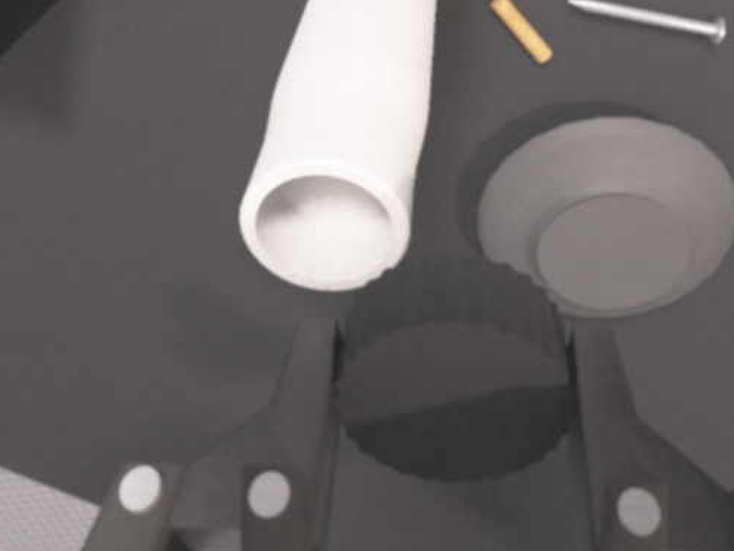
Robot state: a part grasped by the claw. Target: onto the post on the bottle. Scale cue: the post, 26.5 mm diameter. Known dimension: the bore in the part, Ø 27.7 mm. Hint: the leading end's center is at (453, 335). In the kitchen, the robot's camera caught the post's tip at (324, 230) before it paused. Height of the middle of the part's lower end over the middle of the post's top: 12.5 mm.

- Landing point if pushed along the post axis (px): (454, 272)
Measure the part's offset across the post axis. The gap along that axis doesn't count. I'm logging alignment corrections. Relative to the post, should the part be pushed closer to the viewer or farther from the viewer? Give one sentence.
It should be pushed closer to the viewer.
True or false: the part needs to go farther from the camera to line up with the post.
False
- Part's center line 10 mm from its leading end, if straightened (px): (452, 395)
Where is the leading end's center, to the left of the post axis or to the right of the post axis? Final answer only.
Right
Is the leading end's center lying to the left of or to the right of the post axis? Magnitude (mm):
21.0 mm right
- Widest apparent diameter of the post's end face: 163 px
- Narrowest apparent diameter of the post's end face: 123 px
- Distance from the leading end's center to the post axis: 21.8 mm
